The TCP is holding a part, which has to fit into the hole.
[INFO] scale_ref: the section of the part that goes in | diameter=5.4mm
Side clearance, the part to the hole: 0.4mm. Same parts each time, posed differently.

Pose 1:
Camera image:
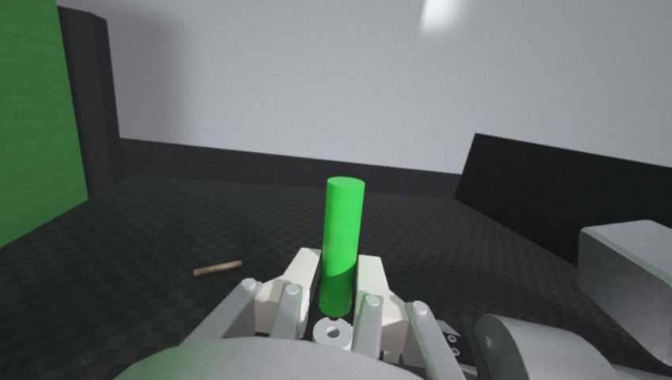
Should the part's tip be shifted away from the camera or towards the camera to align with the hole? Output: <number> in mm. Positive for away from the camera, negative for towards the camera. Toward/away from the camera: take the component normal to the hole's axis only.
0.1

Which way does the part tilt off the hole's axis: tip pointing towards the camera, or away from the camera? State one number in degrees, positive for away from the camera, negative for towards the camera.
0
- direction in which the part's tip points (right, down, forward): [-0.08, 0.95, 0.29]

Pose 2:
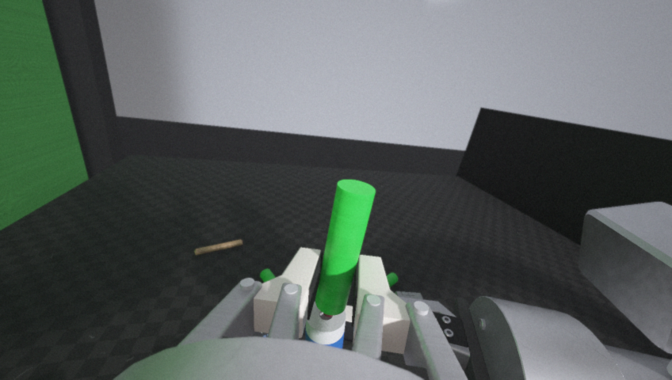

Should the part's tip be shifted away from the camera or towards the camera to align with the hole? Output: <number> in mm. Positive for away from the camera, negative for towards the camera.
-0.5

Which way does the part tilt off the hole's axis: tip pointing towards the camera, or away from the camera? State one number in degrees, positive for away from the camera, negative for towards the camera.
0
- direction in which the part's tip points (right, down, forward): [-0.17, 0.91, 0.38]

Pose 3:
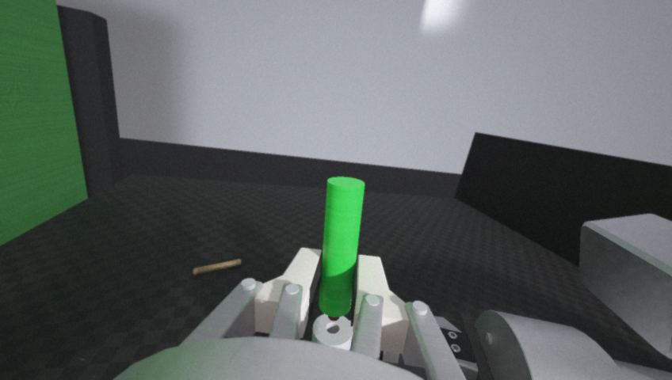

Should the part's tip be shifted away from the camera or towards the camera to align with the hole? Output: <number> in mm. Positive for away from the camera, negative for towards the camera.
0.0

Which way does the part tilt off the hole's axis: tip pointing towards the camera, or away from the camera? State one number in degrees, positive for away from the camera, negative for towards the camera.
0
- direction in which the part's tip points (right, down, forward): [-0.08, 0.95, 0.29]

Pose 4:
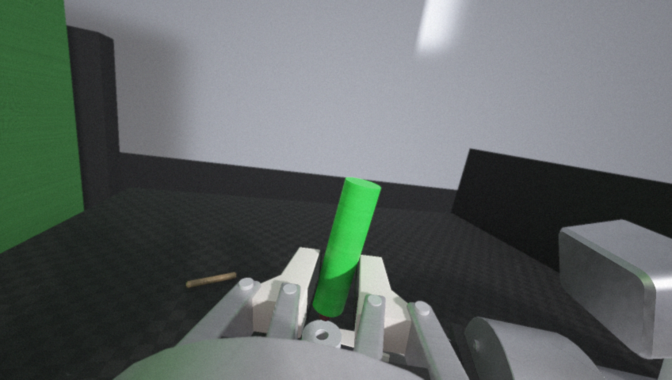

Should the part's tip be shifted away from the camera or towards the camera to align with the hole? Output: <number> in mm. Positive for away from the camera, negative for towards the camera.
1.7

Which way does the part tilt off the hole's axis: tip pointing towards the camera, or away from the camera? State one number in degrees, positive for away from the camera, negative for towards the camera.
1
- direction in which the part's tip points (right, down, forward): [-0.25, 0.94, 0.24]

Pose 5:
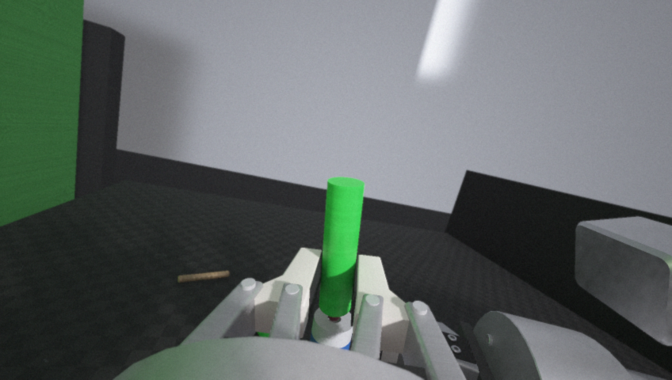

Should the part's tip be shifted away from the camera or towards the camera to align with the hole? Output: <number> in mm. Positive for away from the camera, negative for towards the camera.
0.1

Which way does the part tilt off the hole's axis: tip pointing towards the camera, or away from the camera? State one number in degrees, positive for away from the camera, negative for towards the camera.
8
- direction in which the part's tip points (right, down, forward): [-0.08, 0.95, 0.29]

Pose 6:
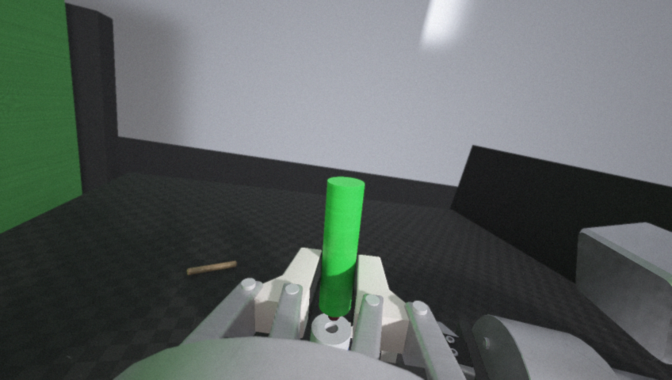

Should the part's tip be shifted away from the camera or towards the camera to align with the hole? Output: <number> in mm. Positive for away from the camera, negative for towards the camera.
0.0

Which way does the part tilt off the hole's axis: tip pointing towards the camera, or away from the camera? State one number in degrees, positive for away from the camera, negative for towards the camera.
2
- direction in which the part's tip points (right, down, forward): [-0.08, 0.95, 0.29]
